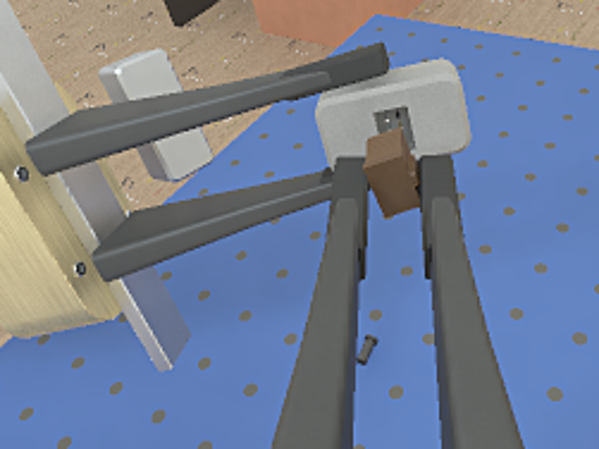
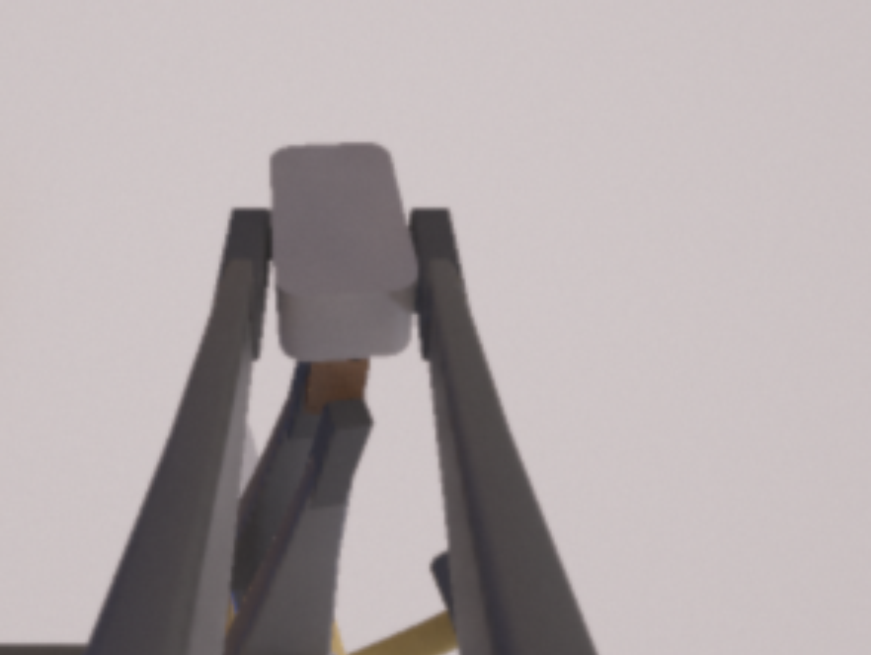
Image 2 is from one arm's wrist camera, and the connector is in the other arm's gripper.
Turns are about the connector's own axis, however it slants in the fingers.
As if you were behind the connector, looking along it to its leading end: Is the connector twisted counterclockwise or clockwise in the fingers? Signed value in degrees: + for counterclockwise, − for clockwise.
20
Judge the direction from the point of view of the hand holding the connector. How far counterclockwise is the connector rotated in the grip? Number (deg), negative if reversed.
20
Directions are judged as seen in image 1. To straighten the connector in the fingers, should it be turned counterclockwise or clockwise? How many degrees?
clockwise, 20 degrees
